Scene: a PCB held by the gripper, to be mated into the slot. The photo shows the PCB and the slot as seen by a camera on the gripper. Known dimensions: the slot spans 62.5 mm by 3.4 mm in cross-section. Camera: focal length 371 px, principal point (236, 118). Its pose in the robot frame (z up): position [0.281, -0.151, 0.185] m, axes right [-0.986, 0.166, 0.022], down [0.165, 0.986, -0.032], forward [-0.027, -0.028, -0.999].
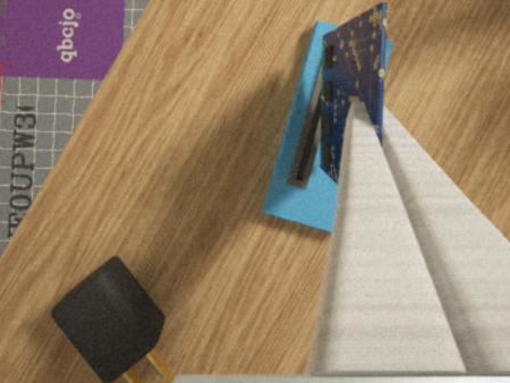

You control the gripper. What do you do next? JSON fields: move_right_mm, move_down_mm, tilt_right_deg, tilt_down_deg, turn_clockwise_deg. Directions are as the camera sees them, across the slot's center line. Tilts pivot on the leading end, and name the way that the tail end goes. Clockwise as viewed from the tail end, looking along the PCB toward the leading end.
{"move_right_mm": -1.7, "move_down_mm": 6.2, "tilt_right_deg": 1, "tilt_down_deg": -7, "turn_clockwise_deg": 16}

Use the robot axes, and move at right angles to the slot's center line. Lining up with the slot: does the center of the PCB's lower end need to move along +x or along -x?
+x

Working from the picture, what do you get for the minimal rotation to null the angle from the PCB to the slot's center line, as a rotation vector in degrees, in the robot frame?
[7, -2, 0]

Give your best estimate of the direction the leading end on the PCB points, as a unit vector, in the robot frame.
[-0.04, -0.12, -0.99]
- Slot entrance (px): (316, 116)
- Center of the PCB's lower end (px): (322, 102)
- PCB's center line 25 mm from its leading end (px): (337, 105)
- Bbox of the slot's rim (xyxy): [295, 52, 337, 181]
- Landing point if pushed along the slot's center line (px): (320, 103)
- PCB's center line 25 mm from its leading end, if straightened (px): (338, 97)
